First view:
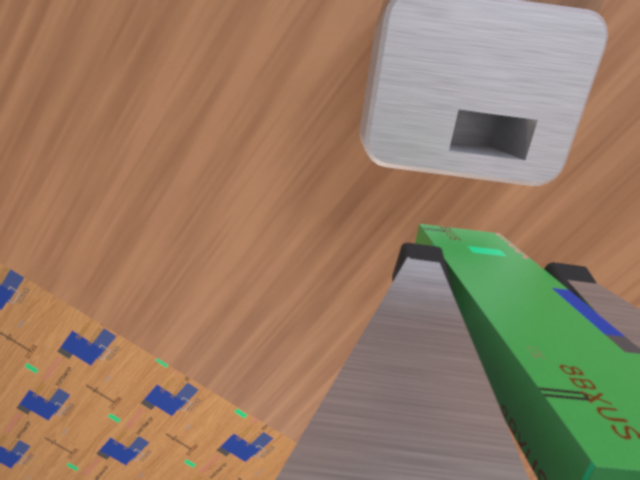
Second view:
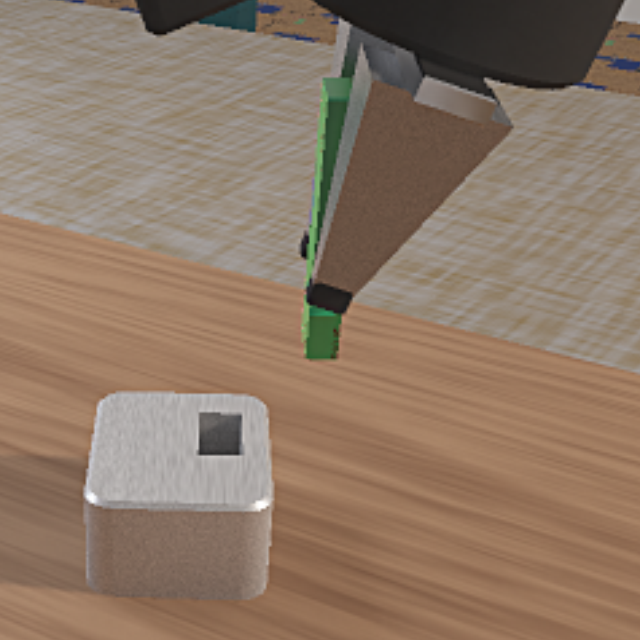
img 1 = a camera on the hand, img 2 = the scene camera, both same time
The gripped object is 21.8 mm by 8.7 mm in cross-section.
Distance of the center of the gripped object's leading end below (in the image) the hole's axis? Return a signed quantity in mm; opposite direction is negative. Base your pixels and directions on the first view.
23.9
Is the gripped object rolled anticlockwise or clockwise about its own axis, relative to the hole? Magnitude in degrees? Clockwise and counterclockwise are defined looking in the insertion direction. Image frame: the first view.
clockwise, 0.3°
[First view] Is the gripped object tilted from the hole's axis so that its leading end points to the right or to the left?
left
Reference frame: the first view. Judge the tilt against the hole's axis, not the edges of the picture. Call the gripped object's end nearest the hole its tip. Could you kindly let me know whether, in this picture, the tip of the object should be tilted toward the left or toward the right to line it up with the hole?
The tip should be tilted toward the right.
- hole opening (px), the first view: (492, 135)
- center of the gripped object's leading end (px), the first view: (455, 243)
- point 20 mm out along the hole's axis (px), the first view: (517, 143)
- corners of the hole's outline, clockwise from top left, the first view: (458, 109), (538, 119), (525, 160), (448, 150)
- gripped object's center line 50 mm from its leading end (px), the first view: (564, 369)
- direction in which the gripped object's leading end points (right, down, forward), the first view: [-0.01, -0.37, 0.93]
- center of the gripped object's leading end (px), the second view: (318, 344)
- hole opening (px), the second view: (220, 433)
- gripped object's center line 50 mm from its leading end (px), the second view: (334, 168)
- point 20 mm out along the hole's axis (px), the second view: (223, 376)
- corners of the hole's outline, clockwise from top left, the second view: (199, 412), (241, 413), (243, 455), (198, 454)
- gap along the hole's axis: 39.9 mm
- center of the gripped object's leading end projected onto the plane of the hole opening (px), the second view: (307, 464)
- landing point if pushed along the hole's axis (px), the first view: (424, 203)
